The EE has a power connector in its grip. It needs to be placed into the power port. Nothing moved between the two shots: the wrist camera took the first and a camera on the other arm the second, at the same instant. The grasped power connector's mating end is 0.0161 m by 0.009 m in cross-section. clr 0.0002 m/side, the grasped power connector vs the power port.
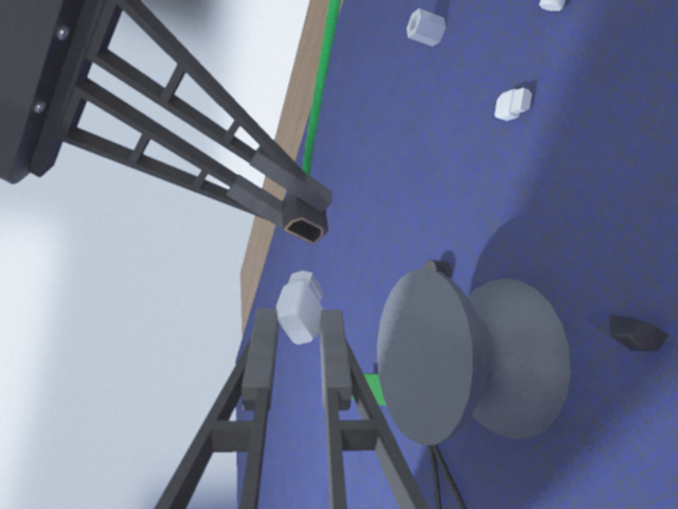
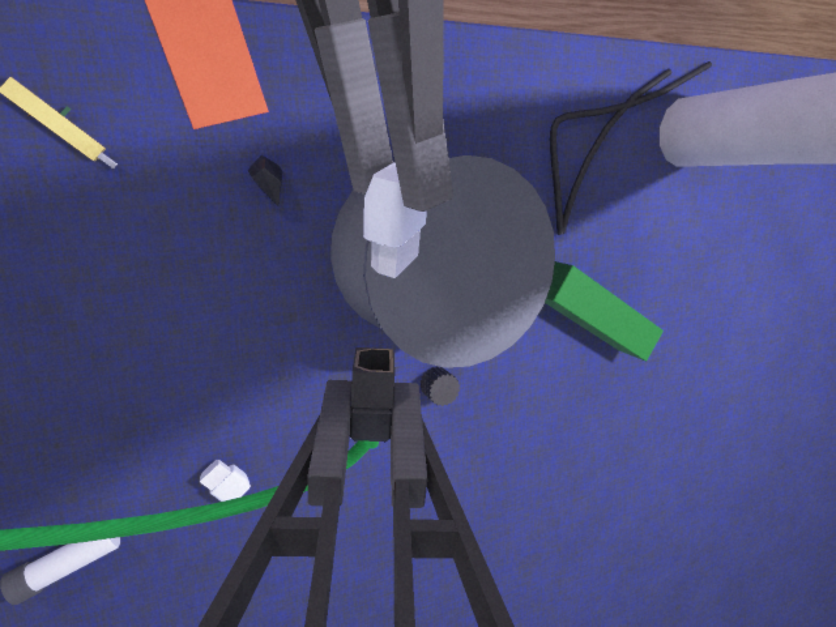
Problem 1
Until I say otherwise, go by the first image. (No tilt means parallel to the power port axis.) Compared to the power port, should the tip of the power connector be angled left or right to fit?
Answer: Left.
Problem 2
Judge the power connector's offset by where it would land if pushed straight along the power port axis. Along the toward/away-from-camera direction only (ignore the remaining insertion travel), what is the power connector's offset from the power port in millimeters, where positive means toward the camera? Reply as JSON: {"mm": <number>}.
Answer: {"mm": -5}
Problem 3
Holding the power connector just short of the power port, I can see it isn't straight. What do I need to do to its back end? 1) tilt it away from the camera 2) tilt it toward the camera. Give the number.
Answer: 1
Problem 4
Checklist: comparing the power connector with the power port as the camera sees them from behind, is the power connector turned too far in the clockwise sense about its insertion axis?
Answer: Yes
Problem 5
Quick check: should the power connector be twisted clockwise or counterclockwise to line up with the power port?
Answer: counterclockwise
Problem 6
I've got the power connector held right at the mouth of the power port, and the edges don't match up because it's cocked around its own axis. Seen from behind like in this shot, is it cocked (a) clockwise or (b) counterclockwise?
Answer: a
